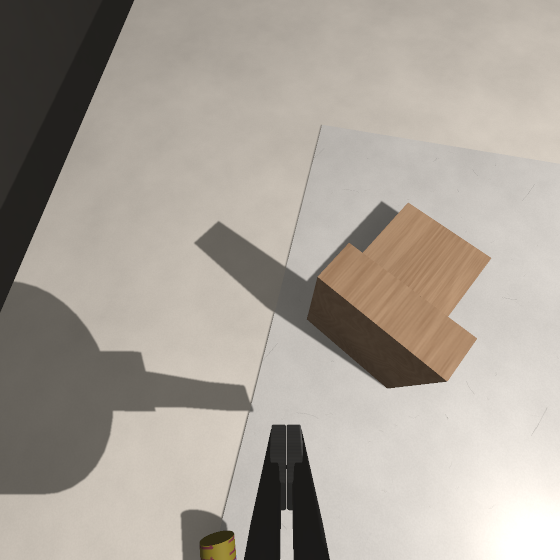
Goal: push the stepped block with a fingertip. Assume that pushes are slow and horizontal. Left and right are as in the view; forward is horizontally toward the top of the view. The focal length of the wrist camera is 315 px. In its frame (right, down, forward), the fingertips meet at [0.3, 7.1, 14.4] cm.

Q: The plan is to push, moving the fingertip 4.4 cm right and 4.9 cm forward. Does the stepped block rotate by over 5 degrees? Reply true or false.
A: false

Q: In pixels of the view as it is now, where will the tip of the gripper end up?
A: [371, 329]

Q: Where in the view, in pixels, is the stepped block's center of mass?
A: [389, 302]

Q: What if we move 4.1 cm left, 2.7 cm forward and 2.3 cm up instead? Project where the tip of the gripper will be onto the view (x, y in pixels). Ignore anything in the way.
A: [189, 369]

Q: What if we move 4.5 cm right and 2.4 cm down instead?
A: [370, 430]

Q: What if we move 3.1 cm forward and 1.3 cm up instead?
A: [285, 362]

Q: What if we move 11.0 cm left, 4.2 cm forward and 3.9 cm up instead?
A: [9, 327]

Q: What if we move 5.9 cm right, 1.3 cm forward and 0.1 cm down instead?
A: [409, 404]

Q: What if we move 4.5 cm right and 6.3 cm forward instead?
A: [370, 302]
